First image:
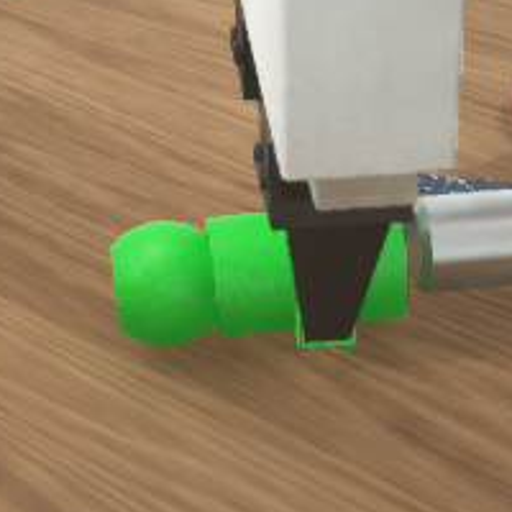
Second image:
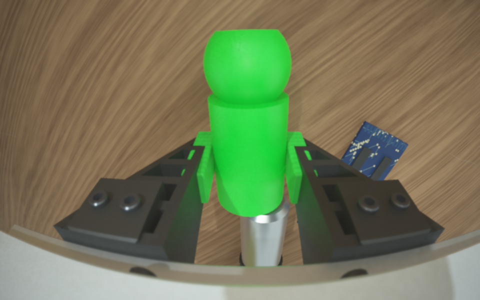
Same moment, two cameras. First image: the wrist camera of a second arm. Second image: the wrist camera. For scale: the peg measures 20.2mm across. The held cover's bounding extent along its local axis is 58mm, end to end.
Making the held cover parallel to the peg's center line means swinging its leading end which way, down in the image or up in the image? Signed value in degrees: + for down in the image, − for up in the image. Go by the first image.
+2
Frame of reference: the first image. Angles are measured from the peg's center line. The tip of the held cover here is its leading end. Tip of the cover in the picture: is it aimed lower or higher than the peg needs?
higher
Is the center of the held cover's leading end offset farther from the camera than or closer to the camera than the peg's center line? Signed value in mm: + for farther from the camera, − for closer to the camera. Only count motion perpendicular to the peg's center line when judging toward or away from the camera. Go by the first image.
-5.4
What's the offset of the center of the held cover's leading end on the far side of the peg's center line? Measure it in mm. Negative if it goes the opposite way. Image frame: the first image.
-5.4
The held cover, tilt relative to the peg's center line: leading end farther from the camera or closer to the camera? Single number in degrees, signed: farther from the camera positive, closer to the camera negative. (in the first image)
0
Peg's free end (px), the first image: x=413, y=245
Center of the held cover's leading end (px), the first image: x=396, y=257
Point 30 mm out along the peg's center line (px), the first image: x=270, y=257
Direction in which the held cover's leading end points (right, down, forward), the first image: [0.99, -0.12, 0.05]
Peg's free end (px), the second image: x=264, y=200
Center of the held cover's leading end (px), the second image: x=250, y=193
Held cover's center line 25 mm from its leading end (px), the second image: x=249, y=134
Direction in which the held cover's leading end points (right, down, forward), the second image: [0.03, 0.87, 0.49]
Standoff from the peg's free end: 4.5 mm
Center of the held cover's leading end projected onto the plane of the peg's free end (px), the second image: x=250, y=202
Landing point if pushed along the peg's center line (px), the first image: x=418, y=255
